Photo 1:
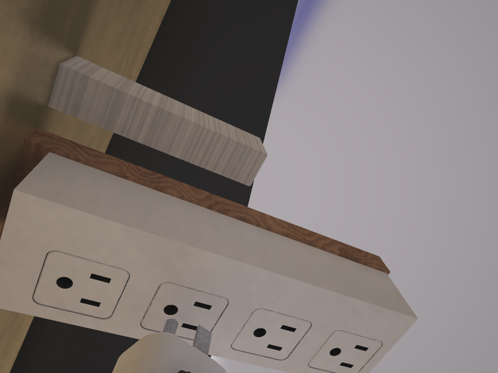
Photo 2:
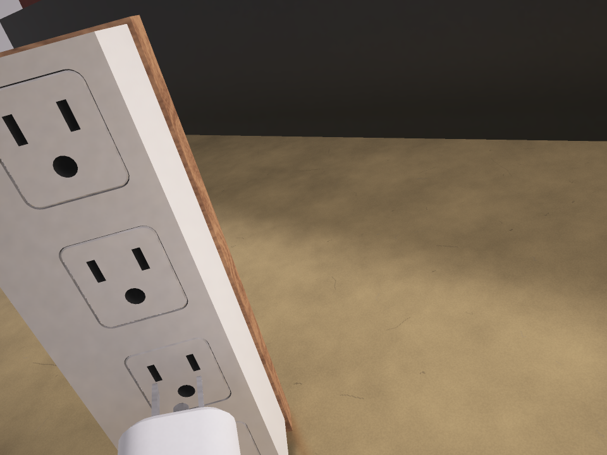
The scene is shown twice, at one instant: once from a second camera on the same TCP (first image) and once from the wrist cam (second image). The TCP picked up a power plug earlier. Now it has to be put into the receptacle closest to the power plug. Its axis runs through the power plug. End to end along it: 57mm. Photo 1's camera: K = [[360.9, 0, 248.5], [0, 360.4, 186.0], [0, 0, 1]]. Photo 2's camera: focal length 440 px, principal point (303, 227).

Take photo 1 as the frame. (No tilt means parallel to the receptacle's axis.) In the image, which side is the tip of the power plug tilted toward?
Right
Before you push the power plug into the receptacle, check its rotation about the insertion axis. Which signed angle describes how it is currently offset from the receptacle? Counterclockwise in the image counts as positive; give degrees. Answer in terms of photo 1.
-16°
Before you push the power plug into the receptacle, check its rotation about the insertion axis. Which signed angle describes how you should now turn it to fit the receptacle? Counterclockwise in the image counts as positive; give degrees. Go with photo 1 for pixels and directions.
+16°
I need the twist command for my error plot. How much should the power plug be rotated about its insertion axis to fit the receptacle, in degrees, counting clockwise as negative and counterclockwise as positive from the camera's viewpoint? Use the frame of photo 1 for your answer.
16°
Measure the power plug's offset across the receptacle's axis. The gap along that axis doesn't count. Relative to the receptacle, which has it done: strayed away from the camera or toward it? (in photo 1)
away
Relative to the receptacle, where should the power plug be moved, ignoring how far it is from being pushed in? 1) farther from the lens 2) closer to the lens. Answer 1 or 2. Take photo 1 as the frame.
2
